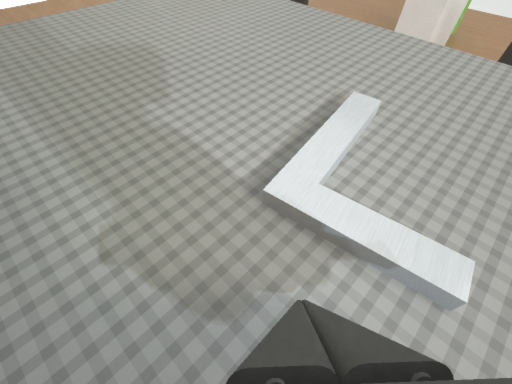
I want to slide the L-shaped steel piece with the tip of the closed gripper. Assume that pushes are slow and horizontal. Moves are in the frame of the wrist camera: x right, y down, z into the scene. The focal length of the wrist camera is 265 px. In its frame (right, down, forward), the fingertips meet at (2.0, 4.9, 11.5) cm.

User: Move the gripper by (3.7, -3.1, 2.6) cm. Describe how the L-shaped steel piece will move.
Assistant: It slides, and turns counterclockwise by about 5° (seen from above).
